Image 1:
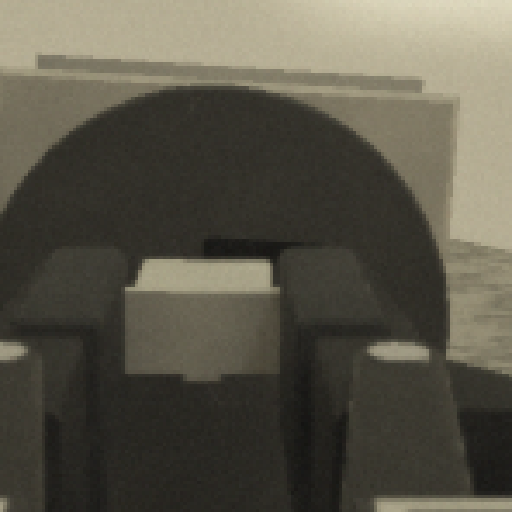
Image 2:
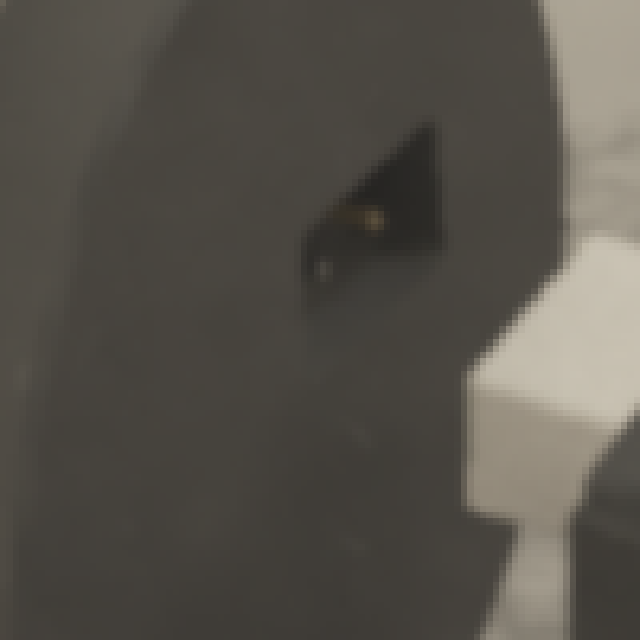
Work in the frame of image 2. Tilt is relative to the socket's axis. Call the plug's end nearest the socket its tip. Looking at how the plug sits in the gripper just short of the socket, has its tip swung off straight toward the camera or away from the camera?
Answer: Its tip has swung 3.2° toward the camera.
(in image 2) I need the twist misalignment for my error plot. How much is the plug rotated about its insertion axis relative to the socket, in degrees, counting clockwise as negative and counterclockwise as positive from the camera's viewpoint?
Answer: 3.5°
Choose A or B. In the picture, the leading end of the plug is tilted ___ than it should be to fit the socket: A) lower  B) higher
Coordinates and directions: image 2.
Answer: B
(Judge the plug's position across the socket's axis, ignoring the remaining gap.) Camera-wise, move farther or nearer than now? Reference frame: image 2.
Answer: Farther
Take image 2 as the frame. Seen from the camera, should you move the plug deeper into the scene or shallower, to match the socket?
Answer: Deeper
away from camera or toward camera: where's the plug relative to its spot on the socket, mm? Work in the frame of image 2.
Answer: toward camera, 5.2 mm
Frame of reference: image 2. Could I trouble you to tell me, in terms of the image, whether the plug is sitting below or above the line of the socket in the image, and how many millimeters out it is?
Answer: Below, 4.4 mm
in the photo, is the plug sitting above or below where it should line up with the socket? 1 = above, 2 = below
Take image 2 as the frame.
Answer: 2
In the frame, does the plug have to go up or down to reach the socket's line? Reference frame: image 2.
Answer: It has to go up in the frame.
